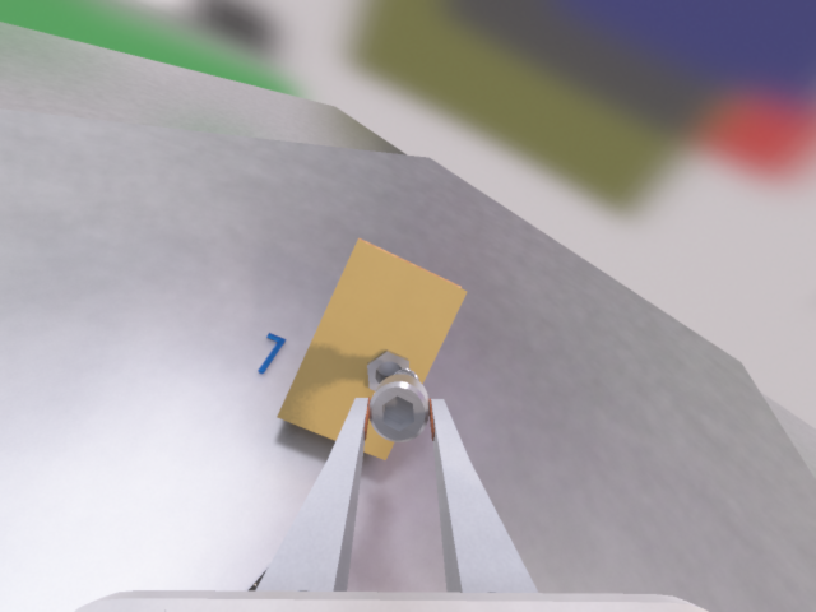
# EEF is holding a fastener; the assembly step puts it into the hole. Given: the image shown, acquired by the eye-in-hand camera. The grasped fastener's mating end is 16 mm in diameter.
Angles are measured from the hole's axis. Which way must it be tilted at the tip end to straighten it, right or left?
left
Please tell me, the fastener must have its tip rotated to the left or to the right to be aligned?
To the left.
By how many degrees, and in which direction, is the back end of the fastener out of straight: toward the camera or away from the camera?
6°, toward the camera
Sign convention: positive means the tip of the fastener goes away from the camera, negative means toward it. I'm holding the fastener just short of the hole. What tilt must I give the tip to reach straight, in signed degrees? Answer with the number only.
-6
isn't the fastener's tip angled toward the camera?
no
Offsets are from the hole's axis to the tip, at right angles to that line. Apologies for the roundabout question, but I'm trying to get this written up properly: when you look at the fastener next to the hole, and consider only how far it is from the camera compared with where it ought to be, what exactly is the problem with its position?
It's too close to the camera
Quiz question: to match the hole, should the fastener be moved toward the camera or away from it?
Away from it
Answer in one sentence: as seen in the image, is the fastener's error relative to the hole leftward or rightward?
Its error is rightward.
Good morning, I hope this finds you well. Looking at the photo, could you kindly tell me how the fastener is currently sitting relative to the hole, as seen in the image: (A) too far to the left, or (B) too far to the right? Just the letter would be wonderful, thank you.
B
